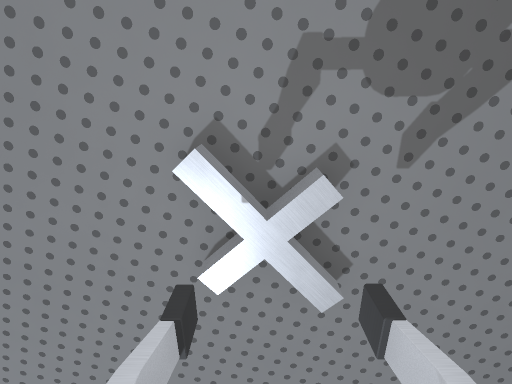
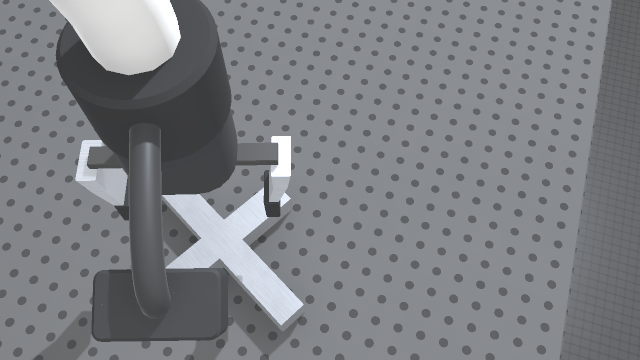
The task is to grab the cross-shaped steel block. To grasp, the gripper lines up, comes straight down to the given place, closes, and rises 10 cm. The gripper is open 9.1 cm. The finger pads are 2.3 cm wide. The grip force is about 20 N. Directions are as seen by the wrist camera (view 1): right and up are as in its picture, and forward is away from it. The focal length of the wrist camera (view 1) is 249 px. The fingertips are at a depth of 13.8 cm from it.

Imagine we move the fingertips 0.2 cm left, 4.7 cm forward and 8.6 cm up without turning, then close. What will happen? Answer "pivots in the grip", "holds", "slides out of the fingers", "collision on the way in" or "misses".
collision on the way in

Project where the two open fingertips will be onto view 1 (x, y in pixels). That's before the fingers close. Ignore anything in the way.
[208, 159] and [331, 158]

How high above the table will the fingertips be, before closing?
0.6 cm
